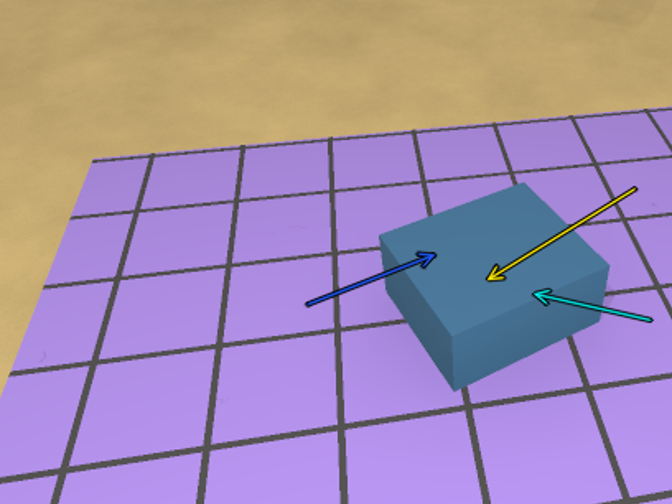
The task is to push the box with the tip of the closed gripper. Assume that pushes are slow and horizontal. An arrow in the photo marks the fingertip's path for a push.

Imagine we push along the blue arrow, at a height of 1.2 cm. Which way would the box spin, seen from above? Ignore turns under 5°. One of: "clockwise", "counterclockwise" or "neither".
clockwise
